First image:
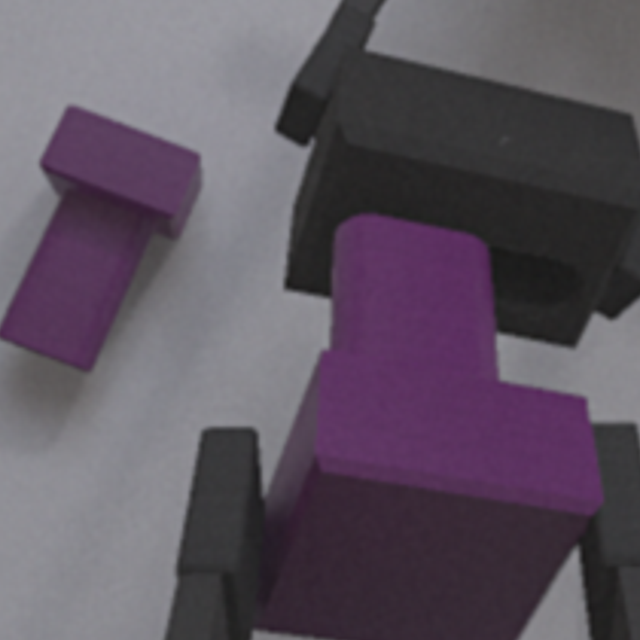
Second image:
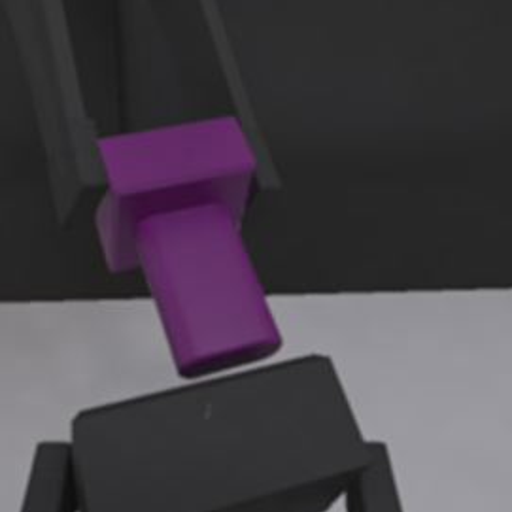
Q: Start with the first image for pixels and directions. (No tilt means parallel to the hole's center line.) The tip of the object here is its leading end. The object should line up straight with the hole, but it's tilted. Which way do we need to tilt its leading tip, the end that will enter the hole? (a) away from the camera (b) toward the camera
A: a
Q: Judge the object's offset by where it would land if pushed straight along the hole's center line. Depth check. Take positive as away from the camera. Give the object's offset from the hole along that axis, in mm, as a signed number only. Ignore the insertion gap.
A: -12
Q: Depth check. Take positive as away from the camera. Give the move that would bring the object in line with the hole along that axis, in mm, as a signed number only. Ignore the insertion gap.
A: +12
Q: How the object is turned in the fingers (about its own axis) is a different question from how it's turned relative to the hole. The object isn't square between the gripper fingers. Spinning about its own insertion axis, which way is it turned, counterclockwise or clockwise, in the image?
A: clockwise
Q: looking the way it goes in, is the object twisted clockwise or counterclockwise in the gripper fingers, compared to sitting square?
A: clockwise
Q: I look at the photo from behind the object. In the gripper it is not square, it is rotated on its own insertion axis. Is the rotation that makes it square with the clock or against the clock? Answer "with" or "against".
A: against
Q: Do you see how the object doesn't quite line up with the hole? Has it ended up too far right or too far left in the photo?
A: It's ended up too far left.
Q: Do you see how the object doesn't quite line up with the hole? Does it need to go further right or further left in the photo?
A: It needs to go further right.
